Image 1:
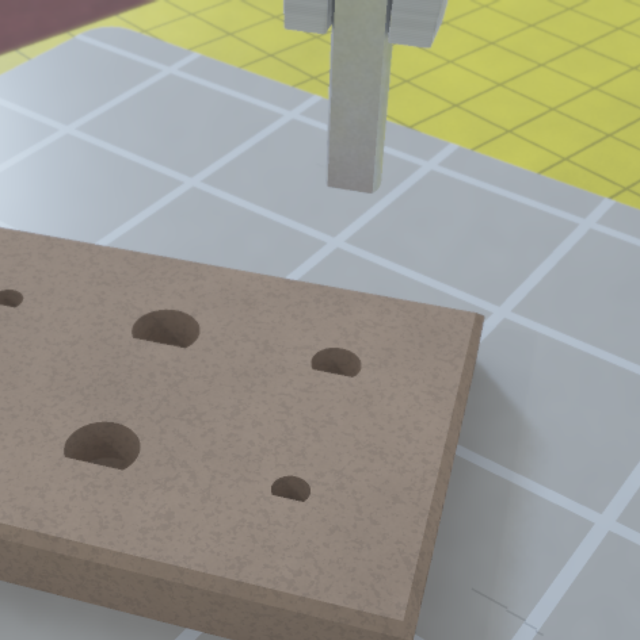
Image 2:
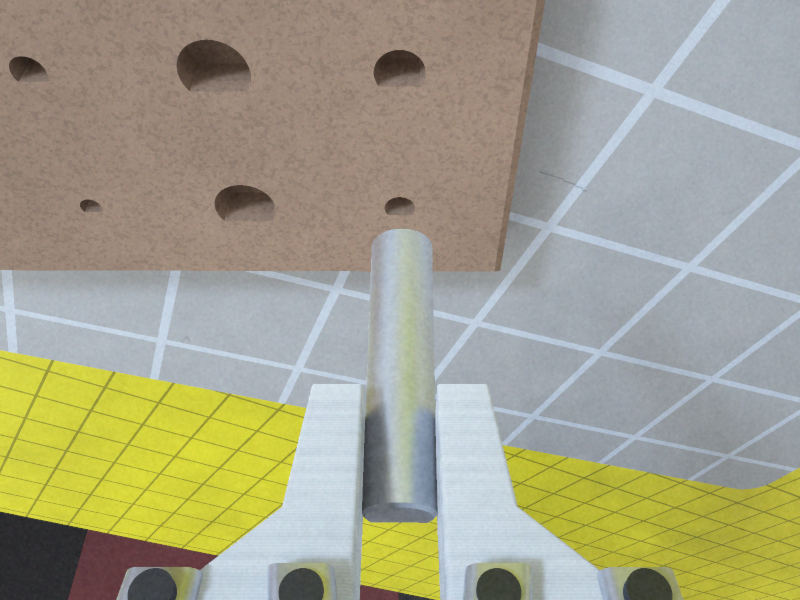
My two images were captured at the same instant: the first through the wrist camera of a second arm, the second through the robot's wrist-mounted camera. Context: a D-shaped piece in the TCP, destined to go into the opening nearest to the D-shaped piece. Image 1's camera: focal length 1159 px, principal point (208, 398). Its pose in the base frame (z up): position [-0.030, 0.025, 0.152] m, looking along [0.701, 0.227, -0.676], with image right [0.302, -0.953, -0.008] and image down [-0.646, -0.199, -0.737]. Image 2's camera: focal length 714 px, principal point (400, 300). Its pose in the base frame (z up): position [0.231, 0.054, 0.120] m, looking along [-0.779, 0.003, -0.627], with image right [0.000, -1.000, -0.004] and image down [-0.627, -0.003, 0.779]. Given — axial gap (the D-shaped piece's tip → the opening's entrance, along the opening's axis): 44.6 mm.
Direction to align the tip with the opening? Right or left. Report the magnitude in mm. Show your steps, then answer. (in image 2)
Tip at (402, 245), opening at (399, 73)
Gap along the axis ≈ 44.6 mm
Pushed straight in, it lands at (402, 83)
Its miss has a component of 2.9 px right
Scale that way ≈ 5.0 px/mm
Offset = 2.9 / 5.0 = 0.6 mm
So: Left, 0.6 mm
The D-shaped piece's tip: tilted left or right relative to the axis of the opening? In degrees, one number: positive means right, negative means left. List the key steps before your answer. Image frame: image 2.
Tip at (402, 245)
30 mm back along its center line: (400, 417)
If it were straight, that would be at (401, 407)
The difference has a component of 1.0 px left
At about 7.27 px/mm, that's 1.0 / 7.27 = 0.1 mm
Its rear end leans asin(0.1 / 30) = 0° that way
So: 0
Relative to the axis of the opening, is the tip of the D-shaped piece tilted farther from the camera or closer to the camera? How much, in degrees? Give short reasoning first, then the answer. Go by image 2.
Tip at (402, 245)
30 mm back along its center line: (400, 417)
If it were straight, that would be at (401, 407)
The difference has a component of 11.7 px farther from the camera
At about 3.66 px/mm, that's 11.7 / 3.66 = 3.2 mm
Its rear end leans asin(3.2 / 30) = 6° that way, so its tip points closer to the camera
So: Closer, 6°
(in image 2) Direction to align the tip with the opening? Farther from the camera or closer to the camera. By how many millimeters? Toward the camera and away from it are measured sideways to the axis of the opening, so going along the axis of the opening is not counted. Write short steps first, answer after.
Image 2: tip at (402, 245), opening at (399, 73)
Image 1: tip at (353, 182), opening at (336, 363)
Let g be the gap along the axis, d the offset away from image 2's camera, and s the offset to the right in image 2
s ≈ 0.6 mm
In image 2 it looks 26.6 mm out along the axis: 0.55 g + 0.83 d = 26.6
In image 1 it looks 32.3 mm out along the axis: 0.76 g - 0.64 d - 0.11 s = 32.3
Solving: g = 44.7 mm, d = 2.5 mm
So: Closer, 2.5 mm
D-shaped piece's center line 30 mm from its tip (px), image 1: (362, 30)
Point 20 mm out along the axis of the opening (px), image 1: (343, 285)
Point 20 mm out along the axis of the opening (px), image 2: (399, 137)
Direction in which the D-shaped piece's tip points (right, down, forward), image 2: [0.01, -0.84, 0.54]
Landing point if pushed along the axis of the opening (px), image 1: (336, 371)
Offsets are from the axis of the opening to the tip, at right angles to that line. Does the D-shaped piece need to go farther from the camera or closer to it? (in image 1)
Farther from the camera, by 2.3 mm.
